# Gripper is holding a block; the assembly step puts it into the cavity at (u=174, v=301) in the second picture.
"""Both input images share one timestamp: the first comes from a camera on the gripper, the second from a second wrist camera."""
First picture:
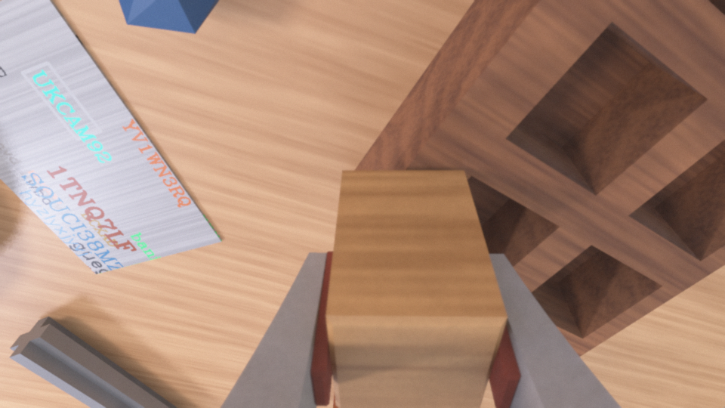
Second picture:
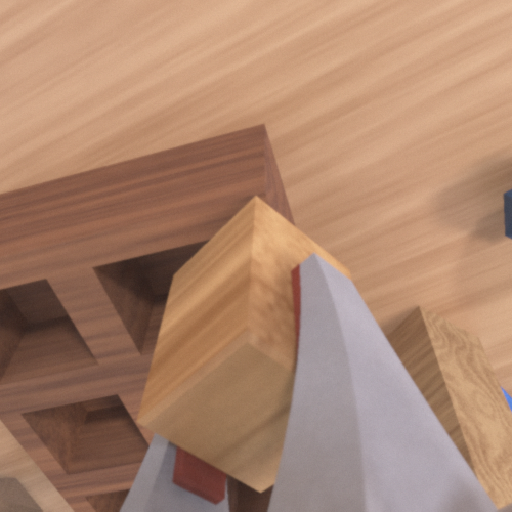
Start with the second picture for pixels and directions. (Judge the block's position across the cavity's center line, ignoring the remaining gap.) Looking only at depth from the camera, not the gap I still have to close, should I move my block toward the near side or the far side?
Toward the far side.
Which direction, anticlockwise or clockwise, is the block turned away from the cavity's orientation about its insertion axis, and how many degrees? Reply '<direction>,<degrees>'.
anticlockwise,32
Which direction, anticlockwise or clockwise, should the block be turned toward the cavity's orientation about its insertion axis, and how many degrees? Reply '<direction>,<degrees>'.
clockwise,32
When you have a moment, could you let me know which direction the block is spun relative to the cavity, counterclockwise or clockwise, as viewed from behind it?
Counterclockwise
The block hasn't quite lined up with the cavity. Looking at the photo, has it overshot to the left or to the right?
It has overshot to the right.
